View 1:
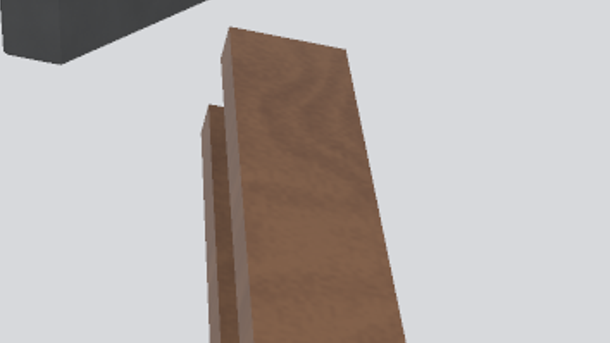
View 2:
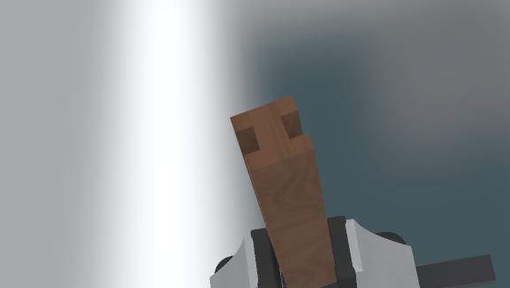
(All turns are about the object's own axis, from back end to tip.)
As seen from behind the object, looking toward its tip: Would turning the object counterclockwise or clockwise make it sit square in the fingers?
counterclockwise
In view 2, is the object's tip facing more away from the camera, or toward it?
toward
